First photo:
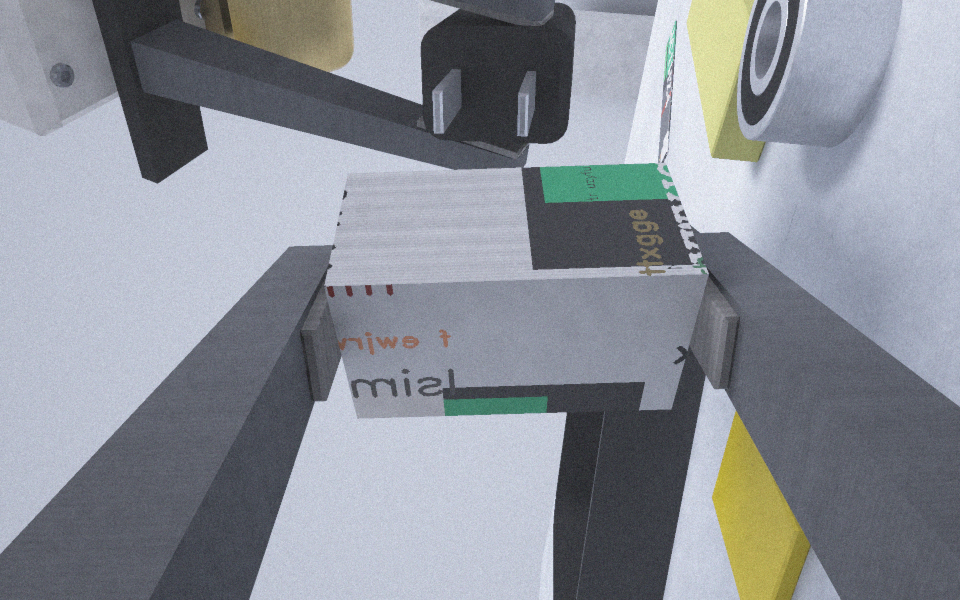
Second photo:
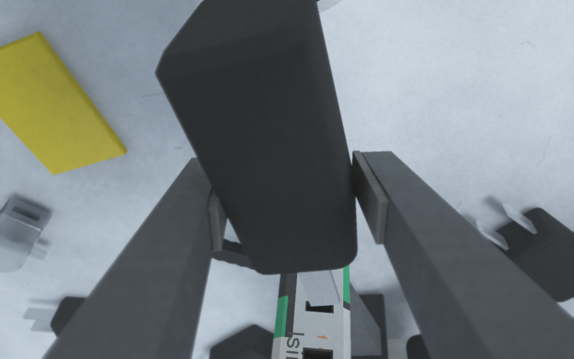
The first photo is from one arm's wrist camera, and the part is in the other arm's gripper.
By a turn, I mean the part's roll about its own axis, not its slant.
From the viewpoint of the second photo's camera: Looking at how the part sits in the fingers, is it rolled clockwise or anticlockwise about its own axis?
clockwise
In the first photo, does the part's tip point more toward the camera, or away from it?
toward
